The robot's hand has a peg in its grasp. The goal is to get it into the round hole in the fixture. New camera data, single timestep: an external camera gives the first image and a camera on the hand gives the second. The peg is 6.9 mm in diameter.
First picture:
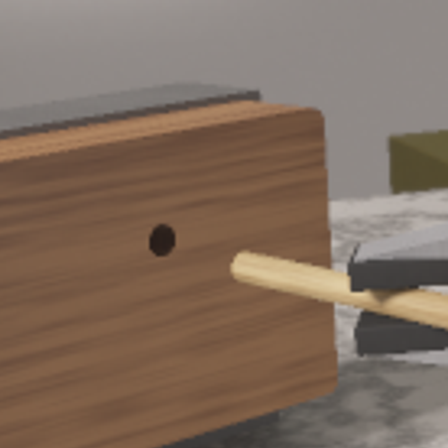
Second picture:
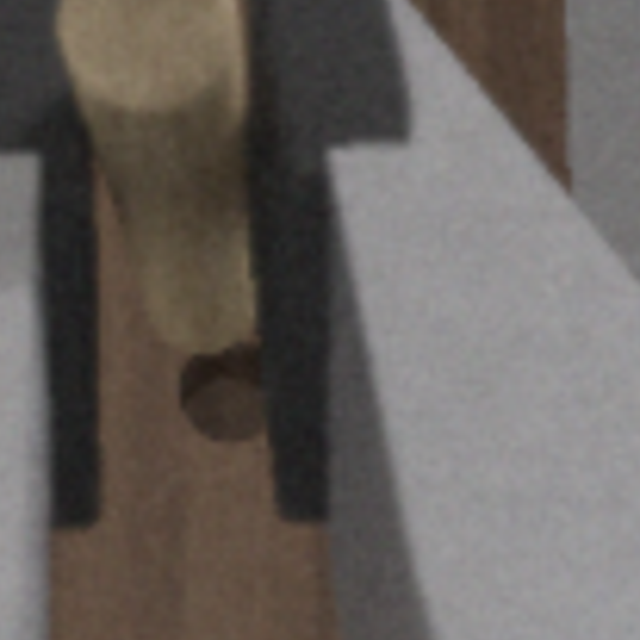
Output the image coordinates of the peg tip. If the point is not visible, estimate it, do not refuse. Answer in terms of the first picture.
(242, 266)
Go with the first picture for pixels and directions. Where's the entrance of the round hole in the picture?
(162, 240)
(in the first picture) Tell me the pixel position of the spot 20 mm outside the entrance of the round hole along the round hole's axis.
(214, 251)
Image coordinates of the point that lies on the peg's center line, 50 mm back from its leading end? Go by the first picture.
(402, 301)
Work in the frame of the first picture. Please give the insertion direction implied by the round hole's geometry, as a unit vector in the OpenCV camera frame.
[-0.70, -0.09, 0.70]
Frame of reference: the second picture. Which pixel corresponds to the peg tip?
(201, 302)
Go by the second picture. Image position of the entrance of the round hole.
(231, 390)
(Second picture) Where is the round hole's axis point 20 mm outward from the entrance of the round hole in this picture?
(233, 339)
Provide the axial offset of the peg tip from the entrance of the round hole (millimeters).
30 mm
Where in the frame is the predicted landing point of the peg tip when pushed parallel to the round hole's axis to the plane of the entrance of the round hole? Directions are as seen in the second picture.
(202, 385)
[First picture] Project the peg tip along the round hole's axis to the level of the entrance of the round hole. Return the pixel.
(161, 249)
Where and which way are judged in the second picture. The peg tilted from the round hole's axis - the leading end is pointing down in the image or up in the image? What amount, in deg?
up, 3°
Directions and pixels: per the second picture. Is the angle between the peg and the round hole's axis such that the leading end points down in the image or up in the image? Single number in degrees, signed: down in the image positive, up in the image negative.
-3
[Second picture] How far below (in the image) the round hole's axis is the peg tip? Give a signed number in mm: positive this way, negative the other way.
0
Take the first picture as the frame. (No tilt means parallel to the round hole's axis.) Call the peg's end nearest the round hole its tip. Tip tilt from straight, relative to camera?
3° toward the camera.
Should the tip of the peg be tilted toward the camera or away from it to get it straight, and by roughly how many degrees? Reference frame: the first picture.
Away from the camera, 3°
